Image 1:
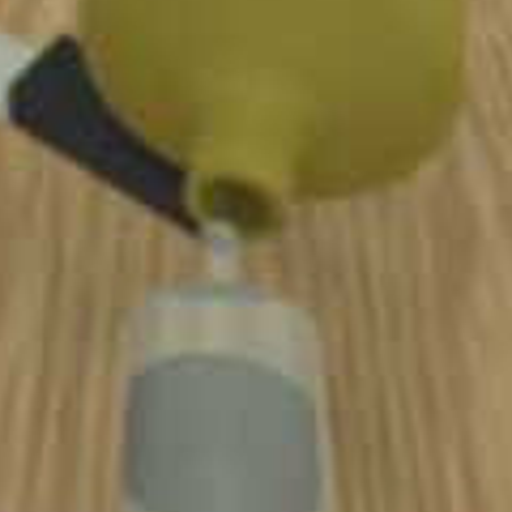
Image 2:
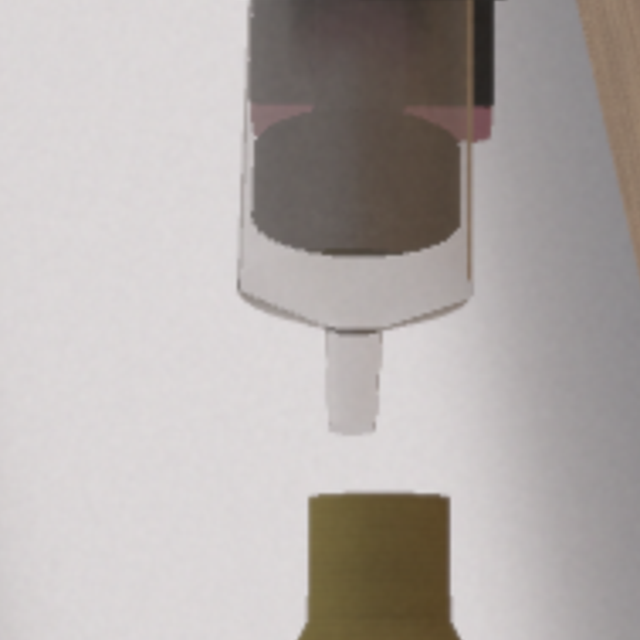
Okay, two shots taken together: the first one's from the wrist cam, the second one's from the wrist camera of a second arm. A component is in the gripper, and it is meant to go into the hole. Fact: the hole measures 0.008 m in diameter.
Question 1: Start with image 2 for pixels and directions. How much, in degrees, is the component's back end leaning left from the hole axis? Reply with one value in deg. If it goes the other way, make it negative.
-1

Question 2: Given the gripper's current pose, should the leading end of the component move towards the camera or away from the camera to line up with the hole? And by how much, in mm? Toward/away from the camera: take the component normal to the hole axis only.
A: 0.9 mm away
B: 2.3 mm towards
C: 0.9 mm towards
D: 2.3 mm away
A

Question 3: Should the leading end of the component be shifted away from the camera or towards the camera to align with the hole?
Away

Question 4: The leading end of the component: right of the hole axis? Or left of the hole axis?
Left

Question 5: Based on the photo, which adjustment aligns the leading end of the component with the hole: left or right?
Right

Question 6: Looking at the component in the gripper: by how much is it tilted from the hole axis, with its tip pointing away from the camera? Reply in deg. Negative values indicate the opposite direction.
-10

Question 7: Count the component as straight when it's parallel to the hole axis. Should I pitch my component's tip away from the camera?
Yes.
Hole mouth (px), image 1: (235, 206)
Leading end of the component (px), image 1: (219, 233)
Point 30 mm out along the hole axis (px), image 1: (181, 506)
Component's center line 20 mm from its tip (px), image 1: (219, 440)
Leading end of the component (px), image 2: (351, 429)
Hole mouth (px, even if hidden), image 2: (379, 497)
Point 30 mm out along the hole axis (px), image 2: (379, 122)
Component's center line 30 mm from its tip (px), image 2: (358, 79)
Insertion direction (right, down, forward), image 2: [0.00, 0.99, -0.16]
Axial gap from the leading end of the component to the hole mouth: 5.2 mm
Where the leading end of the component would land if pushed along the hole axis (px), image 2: (351, 496)
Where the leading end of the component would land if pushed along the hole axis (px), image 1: (227, 191)

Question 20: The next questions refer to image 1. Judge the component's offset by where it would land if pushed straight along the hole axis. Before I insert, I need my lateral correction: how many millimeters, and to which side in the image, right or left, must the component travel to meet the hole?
1.1 mm, right

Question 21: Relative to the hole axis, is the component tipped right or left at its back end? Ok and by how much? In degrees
Right, 10 deg
